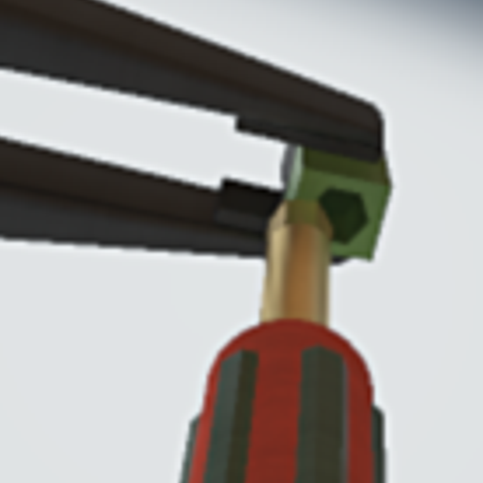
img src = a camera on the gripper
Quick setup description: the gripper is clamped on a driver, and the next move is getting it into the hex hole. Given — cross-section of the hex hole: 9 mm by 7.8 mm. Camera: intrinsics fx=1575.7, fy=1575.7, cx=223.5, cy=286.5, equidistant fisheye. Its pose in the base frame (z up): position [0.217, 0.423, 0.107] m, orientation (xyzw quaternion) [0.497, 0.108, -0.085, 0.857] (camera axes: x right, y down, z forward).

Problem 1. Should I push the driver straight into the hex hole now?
No. Swing the driver's back end 3 deg right, pivoting on its tip. Turn it 10 deg clockwise, as seen from its back end. Move the driver 5.1 mm right. Then guide it straight in.

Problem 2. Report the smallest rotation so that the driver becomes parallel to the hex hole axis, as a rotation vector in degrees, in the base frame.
[1, 0, -3]

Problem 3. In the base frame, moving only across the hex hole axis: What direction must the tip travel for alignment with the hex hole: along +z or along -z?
-z

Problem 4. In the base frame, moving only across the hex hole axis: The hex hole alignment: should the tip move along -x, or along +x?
+x

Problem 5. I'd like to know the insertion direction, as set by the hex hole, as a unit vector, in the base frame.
[0.00, -1.00, 0.06]

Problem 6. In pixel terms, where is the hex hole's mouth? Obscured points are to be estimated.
(337, 216)

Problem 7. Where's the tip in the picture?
(300, 224)

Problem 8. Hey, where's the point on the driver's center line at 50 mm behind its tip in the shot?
(289, 403)

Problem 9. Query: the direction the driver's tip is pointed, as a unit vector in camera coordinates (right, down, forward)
[0.07, -0.41, 0.91]

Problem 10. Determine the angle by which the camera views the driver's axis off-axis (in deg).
22 deg

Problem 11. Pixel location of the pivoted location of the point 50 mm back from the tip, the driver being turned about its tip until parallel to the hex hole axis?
(311, 414)

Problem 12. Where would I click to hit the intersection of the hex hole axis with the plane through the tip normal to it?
(338, 220)

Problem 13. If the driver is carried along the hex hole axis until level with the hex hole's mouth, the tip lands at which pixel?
(300, 219)
